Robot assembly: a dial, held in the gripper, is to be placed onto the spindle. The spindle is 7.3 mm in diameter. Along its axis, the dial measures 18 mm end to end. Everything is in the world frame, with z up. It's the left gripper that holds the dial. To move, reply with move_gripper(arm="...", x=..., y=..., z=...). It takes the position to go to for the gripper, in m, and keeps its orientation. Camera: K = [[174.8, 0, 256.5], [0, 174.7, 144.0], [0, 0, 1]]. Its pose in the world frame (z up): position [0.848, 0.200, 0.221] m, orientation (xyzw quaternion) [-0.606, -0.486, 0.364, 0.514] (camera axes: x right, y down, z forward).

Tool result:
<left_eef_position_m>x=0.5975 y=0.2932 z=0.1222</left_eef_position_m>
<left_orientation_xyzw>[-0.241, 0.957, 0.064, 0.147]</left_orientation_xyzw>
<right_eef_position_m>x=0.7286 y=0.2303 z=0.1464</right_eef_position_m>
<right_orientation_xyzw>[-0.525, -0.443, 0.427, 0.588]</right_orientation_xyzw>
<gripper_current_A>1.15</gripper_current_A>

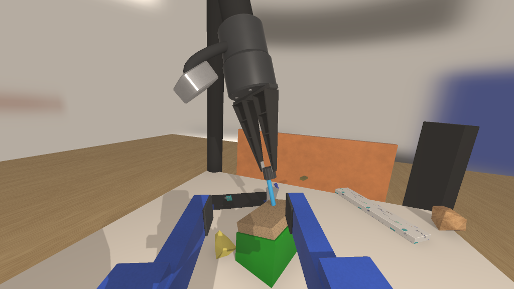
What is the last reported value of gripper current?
1.15 A
